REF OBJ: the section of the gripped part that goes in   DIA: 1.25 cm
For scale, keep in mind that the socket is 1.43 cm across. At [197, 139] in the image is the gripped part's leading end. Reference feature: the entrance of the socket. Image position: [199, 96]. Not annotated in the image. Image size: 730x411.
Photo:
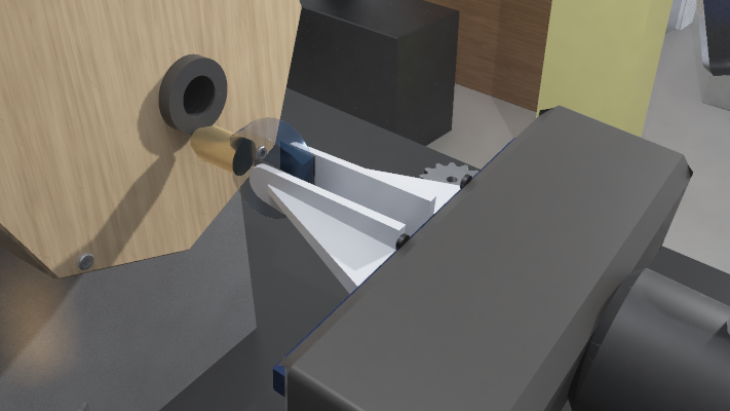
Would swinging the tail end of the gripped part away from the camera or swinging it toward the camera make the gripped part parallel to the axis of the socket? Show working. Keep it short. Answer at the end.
Leading end at [197, 139]
20 mm back along its center line: [245, 158]
If it were straight, that would be at [241, 156]
The difference has a component of 4.5 px away from the camera
At about 1.94 px/mm, that's 4.5 / 1.94 = 2.3 mm
Its tail end leans asin(2.3 / 20) = 7° that way, so its leading end points toward the camera
So: toward
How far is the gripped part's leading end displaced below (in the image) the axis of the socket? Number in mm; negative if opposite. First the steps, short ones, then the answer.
Leading end at [197, 139], socket at [199, 96]
Gap along the axis ≈ 0.6 mm
Pushed straight in, it lands at [196, 138]
Its miss has a component of 40.0 px down in the image
Scale that way ≈ 3.0 px/mm
Offset = 40.0 / 3.0 = 13.3 mm
So: 13.3
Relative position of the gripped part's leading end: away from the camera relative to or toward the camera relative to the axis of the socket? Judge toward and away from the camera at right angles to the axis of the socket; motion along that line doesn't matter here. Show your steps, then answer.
Leading end at [197, 139], socket at [199, 96]
Gap along the axis ≈ 0.6 mm
Pushed straight in, it lands at [196, 138]
Its miss has a component of 12.0 px away from the camera
Scale that way ≈ 2.1 px/mm
Offset = 12.0 / 2.1 = 5.7 mm
So: away
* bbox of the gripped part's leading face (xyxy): [190, 128, 205, 149]
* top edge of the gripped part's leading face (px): [202, 128]
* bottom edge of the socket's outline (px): [191, 116]
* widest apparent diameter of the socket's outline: 43 px
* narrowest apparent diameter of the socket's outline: 30 px
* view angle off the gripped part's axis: 55°
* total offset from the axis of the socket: 14.5 mm
